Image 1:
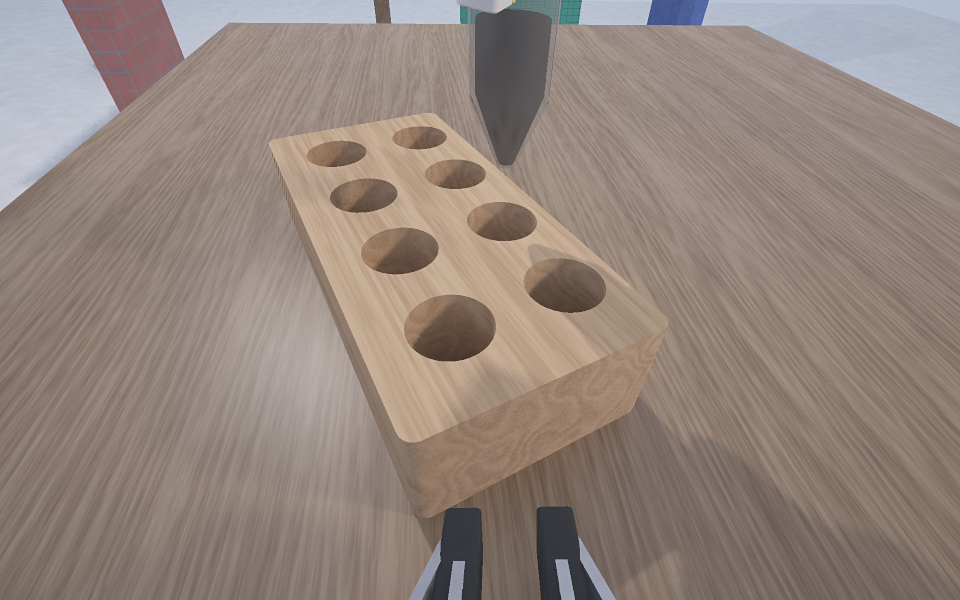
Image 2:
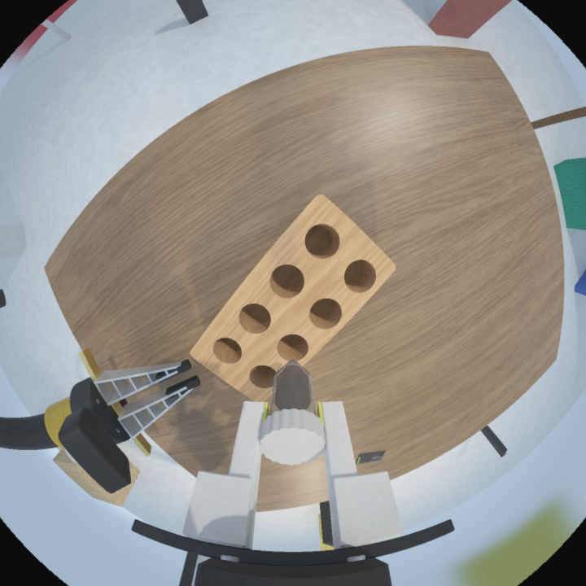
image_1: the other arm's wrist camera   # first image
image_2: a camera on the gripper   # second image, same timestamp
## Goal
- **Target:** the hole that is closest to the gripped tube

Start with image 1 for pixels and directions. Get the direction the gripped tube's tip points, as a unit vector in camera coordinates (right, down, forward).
[-0.03, 0.73, 0.68]
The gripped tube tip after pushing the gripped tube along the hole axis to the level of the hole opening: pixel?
(502, 220)
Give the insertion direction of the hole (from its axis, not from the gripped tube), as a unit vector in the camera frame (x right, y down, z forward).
[-0.03, 0.73, 0.68]
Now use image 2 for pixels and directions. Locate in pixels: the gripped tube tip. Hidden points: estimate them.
(292, 362)
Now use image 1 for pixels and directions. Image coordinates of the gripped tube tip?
(505, 164)
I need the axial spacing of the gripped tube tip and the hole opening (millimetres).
21.5 mm
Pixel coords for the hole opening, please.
(502, 220)
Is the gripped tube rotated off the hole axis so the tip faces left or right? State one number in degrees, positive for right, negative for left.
0
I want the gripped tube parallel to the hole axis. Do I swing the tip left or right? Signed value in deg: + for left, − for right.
0
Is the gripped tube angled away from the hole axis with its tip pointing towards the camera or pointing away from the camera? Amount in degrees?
0°
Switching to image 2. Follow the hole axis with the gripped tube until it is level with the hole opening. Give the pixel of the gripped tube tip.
(292, 348)
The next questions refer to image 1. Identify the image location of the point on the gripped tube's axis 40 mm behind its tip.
(513, 22)
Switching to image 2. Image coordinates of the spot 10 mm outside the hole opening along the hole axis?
(292, 354)
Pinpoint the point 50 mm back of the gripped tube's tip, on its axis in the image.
(292, 412)
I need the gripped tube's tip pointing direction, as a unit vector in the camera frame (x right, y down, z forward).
[0.00, -0.25, 0.97]
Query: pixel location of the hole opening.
(292, 348)
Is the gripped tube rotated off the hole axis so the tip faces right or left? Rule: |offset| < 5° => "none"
none
